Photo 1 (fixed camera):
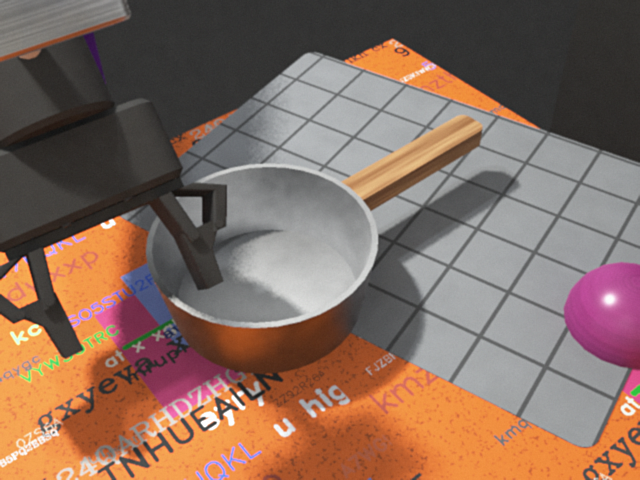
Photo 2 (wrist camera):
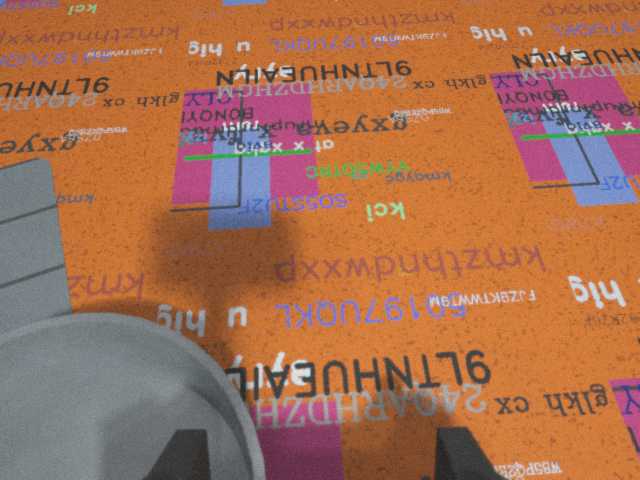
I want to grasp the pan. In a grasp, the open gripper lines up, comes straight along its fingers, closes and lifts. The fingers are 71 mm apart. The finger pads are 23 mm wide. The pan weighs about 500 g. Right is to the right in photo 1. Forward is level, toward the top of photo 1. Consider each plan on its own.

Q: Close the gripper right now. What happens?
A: It swings in the fingers, since they grip too far from its center of mass.

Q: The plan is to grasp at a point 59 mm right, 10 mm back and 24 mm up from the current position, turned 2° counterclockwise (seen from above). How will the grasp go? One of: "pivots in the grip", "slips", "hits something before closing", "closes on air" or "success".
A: closes on air

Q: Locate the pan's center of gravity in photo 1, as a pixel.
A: (276, 268)

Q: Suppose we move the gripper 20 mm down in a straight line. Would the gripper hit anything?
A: No.
